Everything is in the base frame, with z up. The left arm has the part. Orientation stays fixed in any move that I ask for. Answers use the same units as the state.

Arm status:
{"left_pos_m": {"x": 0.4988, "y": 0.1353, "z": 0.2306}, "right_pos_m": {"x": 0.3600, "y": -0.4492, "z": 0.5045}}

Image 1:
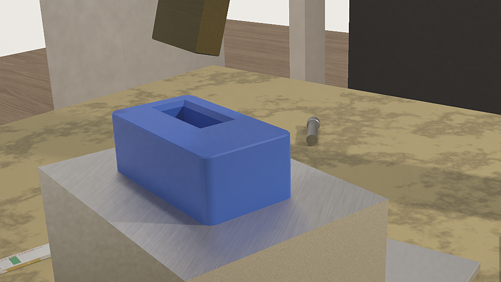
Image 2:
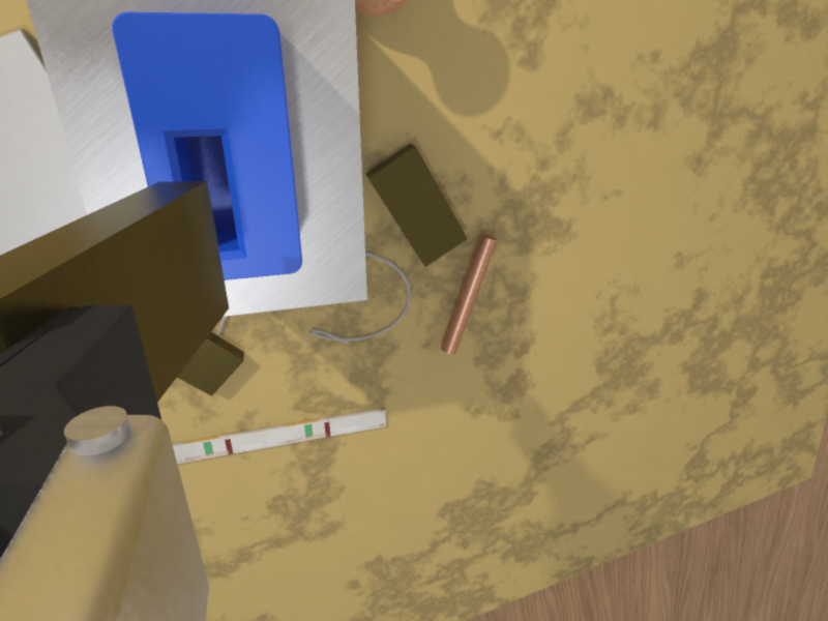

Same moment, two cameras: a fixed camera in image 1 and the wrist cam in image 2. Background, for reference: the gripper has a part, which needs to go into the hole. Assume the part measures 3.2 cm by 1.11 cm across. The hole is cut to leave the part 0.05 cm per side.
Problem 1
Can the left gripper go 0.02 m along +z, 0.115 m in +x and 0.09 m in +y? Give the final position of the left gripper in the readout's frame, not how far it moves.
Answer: {"x": 0.6138, "y": 0.2253, "z": 0.2506}
